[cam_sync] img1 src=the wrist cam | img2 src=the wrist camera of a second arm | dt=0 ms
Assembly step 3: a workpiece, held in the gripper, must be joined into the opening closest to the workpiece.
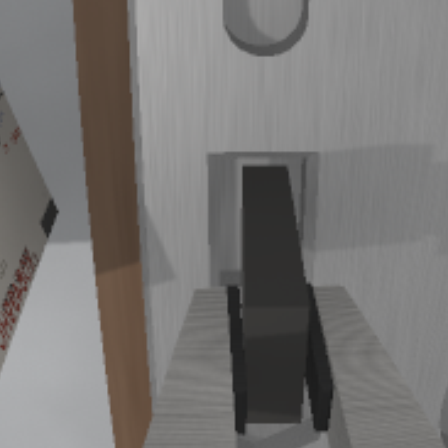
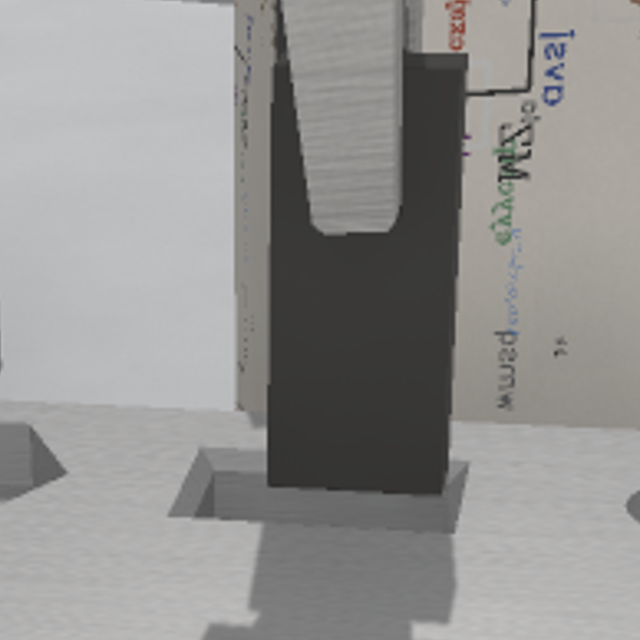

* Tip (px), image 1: (263, 213)
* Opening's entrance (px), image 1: (262, 229)
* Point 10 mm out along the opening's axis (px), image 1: (266, 256)
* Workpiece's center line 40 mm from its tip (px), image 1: (273, 346)
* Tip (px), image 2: (358, 479)
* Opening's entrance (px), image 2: (321, 488)
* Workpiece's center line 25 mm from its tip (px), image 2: (364, 253)
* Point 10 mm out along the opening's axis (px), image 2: (322, 402)
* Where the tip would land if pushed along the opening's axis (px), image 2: (357, 490)
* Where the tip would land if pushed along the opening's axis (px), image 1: (263, 210)

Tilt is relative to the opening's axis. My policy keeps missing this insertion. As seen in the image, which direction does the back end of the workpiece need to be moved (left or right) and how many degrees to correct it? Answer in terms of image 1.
Right, 2.5 degrees

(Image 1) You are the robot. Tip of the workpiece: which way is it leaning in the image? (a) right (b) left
a

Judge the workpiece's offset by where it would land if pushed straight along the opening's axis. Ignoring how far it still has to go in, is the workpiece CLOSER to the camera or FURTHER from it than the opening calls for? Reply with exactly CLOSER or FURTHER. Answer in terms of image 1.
CLOSER

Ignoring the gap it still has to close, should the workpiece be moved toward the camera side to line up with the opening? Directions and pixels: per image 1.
No
